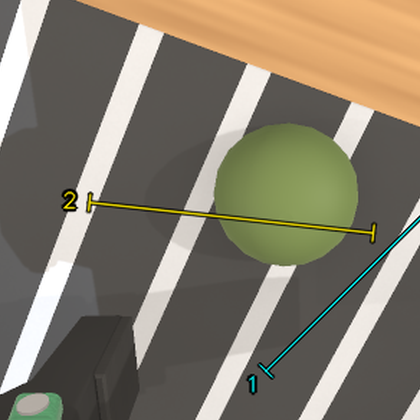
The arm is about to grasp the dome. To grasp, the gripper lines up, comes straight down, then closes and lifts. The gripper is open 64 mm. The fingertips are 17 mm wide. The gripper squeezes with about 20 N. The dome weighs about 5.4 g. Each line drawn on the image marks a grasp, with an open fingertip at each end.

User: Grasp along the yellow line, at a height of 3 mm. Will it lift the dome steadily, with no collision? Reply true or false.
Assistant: true
